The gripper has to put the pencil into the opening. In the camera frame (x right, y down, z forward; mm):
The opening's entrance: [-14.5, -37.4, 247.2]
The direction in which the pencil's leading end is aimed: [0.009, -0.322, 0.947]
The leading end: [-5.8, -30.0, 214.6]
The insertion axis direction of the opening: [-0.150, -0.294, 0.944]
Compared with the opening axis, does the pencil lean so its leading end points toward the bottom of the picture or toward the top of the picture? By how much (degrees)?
up, 1°
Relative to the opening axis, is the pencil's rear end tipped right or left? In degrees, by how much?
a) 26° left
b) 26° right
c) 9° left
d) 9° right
c
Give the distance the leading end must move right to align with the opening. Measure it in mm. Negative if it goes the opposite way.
-3.6
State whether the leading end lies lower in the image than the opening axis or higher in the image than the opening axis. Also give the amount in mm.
higher, 2.7 mm
